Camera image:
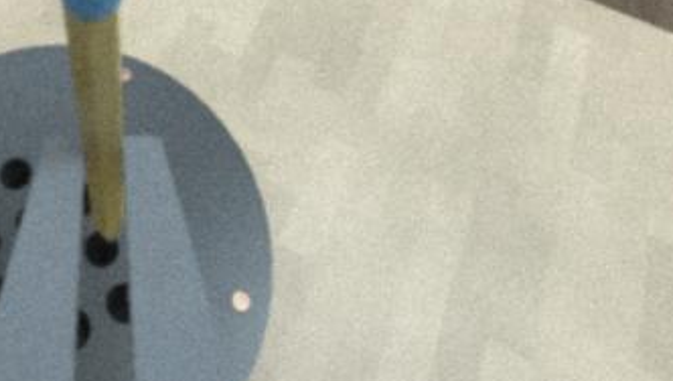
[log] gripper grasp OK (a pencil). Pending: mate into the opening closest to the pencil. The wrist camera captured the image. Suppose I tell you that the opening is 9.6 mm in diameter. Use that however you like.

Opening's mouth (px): [101, 248]
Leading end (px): [110, 240]
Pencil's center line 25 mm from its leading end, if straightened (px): [111, 213]

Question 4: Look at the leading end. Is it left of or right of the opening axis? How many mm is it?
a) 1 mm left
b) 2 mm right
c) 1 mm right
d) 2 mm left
b

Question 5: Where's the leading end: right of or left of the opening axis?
Right
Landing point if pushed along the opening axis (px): [110, 240]

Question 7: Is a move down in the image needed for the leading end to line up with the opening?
Yes

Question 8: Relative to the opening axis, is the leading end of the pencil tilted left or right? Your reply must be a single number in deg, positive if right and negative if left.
2

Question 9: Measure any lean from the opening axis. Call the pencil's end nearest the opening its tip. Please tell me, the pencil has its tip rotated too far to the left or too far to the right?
Too far to the right.
